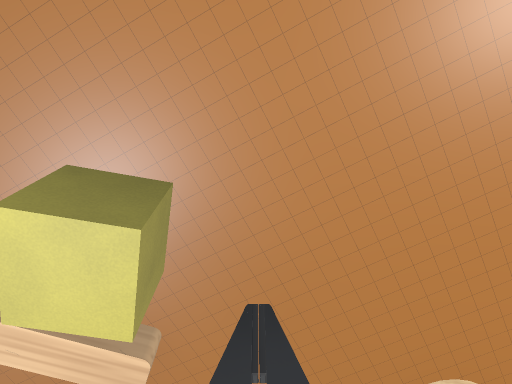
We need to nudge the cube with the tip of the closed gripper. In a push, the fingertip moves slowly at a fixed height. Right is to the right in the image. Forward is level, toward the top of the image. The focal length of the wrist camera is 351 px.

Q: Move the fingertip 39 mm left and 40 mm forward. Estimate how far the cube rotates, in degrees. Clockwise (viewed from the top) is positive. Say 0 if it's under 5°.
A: -19
